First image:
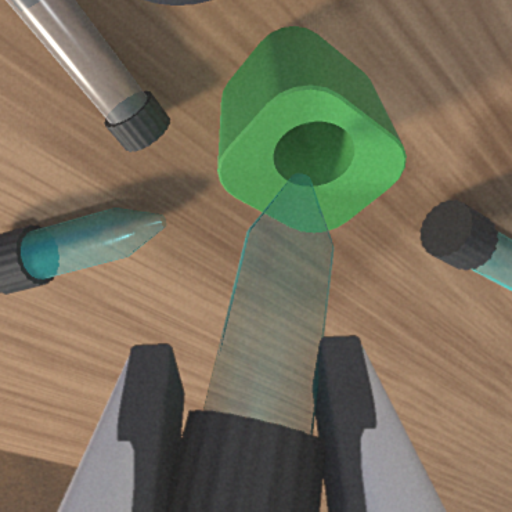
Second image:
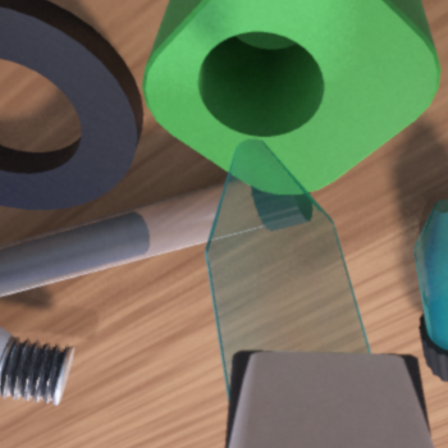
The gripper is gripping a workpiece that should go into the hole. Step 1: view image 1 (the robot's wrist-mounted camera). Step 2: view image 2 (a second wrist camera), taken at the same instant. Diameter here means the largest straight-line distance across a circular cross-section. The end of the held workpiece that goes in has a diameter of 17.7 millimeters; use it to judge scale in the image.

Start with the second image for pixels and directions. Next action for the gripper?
Tilt the workpiece's rear end 15 deg left and 14 deg closer to the camera, pivoting on its tip. Move the workpiece 0.7 mm right and 4.3 mm closer to the camera. Then push it straight in.
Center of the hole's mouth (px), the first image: [313, 155]
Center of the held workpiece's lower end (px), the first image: [301, 179]
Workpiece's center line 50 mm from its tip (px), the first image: [254, 437]
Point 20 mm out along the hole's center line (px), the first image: [327, 215]
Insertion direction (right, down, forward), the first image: [-0.05, -0.65, 0.76]
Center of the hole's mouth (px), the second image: [261, 87]
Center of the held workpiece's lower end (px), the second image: [250, 147]
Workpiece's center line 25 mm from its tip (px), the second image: [285, 305]
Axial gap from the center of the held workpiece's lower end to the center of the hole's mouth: 9.7 mm
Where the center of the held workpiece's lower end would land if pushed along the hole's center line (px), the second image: [254, 109]
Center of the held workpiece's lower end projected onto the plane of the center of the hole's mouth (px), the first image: [296, 153]
